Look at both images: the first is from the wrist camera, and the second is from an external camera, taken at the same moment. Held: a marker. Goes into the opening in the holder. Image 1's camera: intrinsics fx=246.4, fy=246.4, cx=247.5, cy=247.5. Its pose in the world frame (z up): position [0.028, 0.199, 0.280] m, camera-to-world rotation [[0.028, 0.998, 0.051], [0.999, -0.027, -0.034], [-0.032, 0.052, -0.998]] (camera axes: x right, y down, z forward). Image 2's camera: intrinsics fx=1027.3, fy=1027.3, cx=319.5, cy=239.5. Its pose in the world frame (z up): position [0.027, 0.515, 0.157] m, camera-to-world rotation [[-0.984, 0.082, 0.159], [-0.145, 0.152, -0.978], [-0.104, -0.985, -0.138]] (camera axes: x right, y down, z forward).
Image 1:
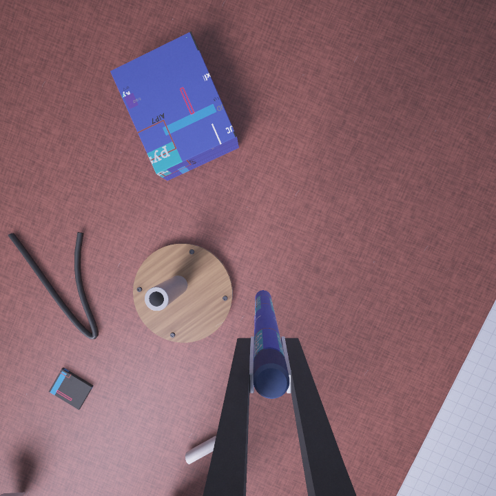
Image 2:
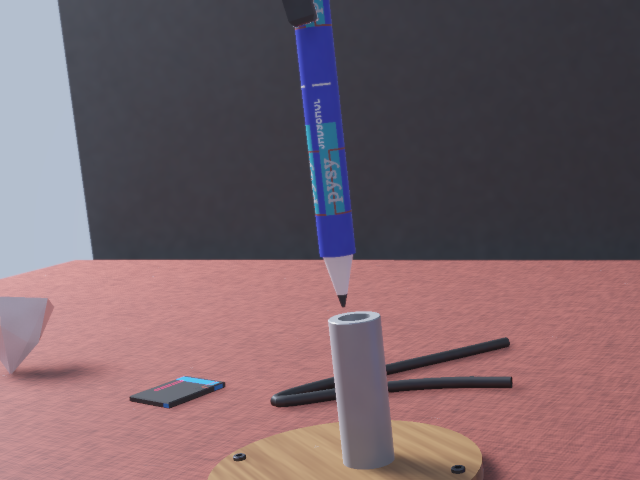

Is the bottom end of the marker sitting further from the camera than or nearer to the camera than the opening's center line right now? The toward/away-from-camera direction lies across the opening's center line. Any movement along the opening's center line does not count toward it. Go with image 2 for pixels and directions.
nearer

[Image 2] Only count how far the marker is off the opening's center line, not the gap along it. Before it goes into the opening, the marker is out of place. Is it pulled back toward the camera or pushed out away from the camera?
Pulled back

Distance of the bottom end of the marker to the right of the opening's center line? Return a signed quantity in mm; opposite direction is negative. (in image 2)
-3.4

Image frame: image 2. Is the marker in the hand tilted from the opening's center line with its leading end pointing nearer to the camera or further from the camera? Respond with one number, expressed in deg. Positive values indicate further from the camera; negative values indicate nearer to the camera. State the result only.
-0.2
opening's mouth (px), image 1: [156, 299]
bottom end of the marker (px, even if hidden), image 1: [262, 292]
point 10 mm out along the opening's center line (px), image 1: [151, 302]
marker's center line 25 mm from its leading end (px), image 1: [263, 301]
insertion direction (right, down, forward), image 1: [0.03, -0.05, 1.00]
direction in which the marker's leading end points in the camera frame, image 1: [0.04, -0.06, 1.00]
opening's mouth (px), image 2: [354, 317]
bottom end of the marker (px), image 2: [343, 307]
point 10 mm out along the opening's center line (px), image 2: [351, 293]
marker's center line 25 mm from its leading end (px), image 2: [335, 228]
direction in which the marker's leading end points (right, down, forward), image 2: [0.11, 0.99, 0.13]
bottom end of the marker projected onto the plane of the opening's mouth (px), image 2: [351, 381]
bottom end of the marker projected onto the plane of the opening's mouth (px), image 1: [261, 285]
